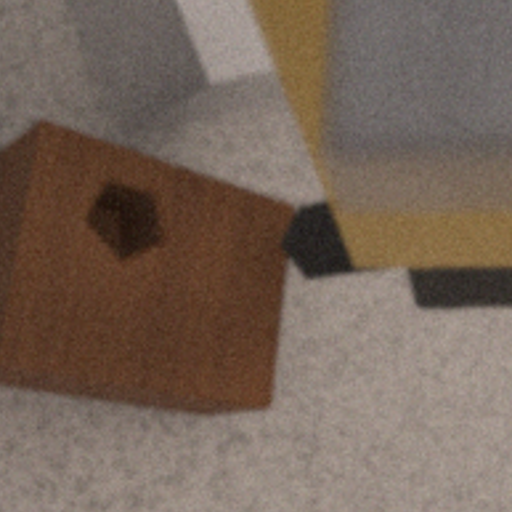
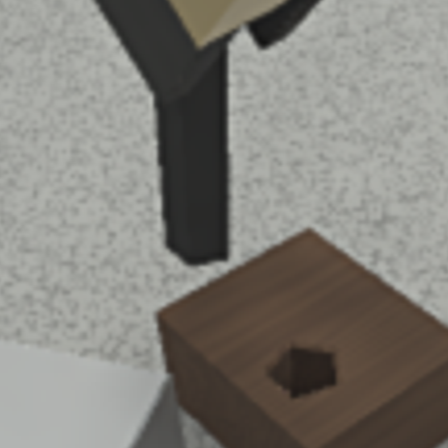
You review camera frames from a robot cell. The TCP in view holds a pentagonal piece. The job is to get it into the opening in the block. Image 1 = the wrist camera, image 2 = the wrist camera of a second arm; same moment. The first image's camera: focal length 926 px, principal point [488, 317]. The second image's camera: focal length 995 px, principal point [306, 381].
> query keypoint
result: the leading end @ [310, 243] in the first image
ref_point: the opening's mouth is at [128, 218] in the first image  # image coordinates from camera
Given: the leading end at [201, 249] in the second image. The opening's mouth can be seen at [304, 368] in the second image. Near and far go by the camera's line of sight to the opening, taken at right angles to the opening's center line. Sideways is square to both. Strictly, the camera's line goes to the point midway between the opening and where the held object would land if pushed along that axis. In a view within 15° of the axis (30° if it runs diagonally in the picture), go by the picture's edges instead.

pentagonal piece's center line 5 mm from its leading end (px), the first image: [324, 240]
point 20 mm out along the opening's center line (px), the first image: [178, 194]
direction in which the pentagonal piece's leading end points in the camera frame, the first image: [-0.69, 0.05, 0.72]
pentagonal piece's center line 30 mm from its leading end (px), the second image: [195, 121]
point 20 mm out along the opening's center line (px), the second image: [300, 295]
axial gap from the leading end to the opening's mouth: 12.8 mm
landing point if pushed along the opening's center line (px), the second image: [207, 294]
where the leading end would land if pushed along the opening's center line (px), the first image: [275, 254]
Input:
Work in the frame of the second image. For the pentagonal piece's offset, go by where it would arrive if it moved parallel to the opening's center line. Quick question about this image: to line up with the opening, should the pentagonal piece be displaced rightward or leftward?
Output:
It should be displaced rightward.
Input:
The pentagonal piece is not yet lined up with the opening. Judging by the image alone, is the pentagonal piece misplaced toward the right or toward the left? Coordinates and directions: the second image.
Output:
Toward the left
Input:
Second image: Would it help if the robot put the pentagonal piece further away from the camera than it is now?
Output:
No
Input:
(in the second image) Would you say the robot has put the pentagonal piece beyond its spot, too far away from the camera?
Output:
Yes
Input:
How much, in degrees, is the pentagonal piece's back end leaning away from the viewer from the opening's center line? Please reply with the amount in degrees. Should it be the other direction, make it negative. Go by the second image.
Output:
+2
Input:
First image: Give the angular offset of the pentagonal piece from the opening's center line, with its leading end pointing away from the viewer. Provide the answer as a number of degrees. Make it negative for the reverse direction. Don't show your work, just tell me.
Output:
+3
